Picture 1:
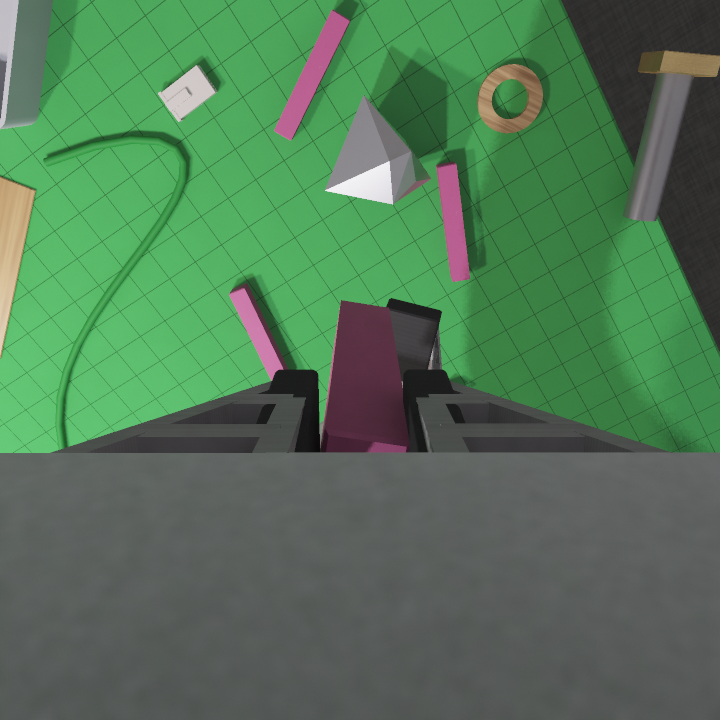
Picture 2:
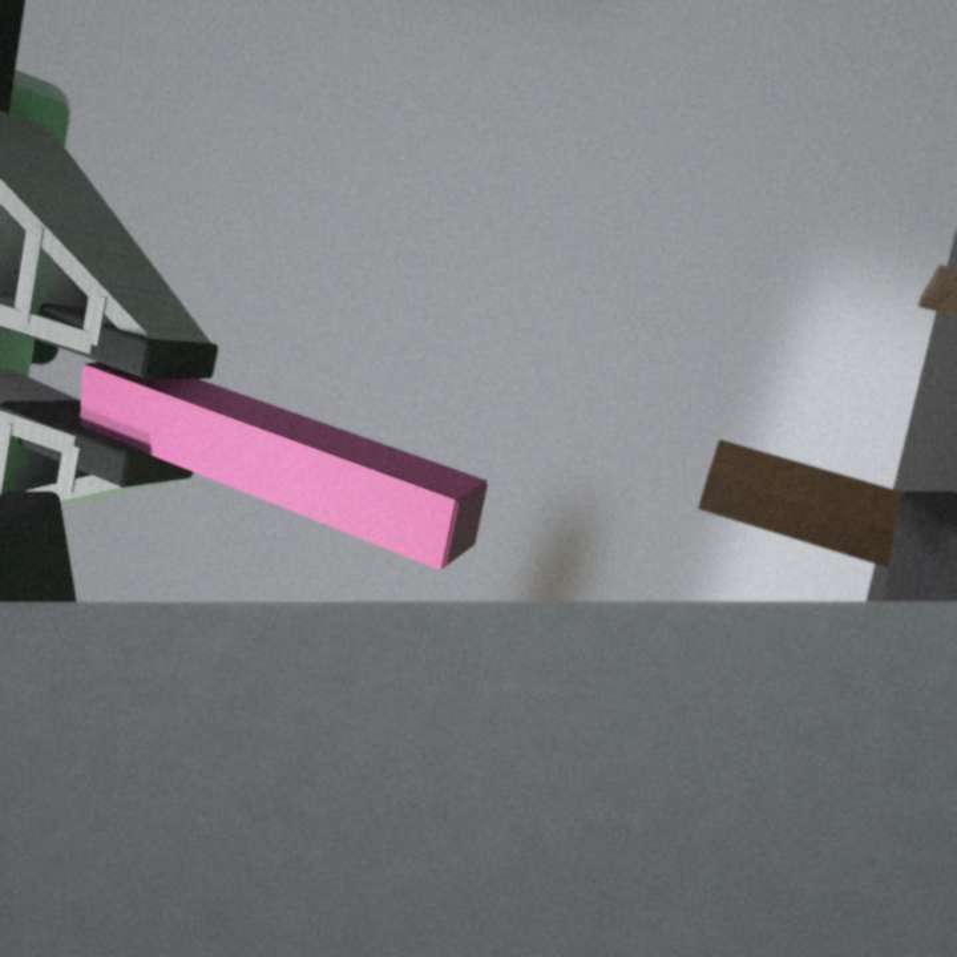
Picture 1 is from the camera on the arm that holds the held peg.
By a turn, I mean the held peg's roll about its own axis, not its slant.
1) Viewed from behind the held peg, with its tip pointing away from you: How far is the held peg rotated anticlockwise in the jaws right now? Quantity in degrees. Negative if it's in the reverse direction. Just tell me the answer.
-9
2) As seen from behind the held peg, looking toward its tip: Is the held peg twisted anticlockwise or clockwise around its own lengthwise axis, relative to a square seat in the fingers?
clockwise
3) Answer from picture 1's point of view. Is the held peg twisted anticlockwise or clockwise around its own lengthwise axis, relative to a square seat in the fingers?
clockwise
